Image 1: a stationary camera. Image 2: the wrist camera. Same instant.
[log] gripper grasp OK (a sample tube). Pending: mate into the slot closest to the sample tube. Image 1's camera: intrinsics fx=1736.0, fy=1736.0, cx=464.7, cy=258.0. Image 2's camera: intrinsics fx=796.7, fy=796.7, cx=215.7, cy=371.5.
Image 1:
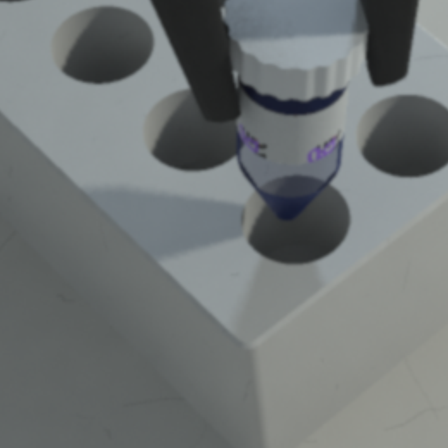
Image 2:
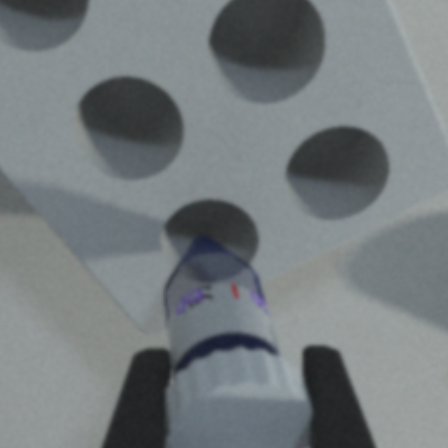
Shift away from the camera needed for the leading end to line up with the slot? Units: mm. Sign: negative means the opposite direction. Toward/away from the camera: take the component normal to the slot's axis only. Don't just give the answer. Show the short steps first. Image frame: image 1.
Image 1: leading end at (286,210), slot at (295,219)
Image 2: leading end at (202,245), slot at (209,242)
Let g be the gap along the axis, d the offset away from image 1's camera, and s the offset to the right in image 1
s ≈ -1.6 mm
In image 1 it looks 1.6 mm out along the axis: 0.57 g + 0.82 d = 1.6
In image 2 it looks 0.4 mm out along the axis: 0.55 g - 0.82 d + 0.15 s = 0.4
Solving: g = 2.0 mm, d = 0.6 mm
Answer: -0.6
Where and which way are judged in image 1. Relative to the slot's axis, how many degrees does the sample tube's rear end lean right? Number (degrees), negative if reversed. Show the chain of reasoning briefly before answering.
Leading end at (286,210)
50 mm back along its center line: (296,23)
If it were straight, that would be at (271,27)
The difference has a component of 24.9 px right
At about 6.38 px/mm, that's 24.9 / 6.38 = 3.9 mm
Its rear end leans asin(3.9 / 50) = 4° that way, so its leading end points left
Answer: 4
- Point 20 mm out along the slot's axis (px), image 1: (291,152)
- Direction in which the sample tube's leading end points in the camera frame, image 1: [-0.11, 0.57, 0.81]
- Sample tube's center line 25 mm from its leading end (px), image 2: (218,324)
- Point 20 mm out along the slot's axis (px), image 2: (214,303)
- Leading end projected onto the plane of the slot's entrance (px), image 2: (202,239)
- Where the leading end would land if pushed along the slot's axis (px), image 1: (286,217)
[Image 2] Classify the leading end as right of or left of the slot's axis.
Left
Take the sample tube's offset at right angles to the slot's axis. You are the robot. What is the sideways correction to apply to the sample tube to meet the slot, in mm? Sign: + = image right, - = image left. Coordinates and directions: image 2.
+1.5 mm
